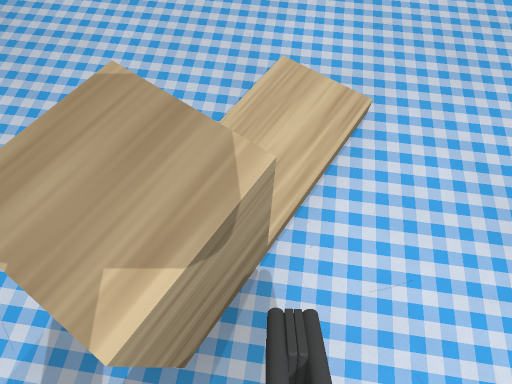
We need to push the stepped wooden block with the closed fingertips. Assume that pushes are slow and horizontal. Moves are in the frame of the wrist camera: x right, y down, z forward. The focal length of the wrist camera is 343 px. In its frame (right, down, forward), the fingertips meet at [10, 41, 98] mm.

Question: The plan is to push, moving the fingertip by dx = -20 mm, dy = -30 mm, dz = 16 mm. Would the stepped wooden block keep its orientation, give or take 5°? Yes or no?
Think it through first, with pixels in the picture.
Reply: The push goes from [290, 334] to [226, 224].
In the picture, it goes mostly up.
The center of mass is at [185, 211]. Projected to the push's height, it's at [183, 207].
The push's line passes right of the center of mass.
Pushing up, right of the center of mass, turns it counterclockwise.
Answer: No

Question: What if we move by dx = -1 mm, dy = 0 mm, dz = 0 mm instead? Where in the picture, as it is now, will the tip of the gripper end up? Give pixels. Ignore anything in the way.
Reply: [286, 333]

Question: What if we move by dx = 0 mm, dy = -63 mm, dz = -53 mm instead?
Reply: [332, 24]

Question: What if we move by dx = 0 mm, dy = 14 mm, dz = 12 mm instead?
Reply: [287, 363]
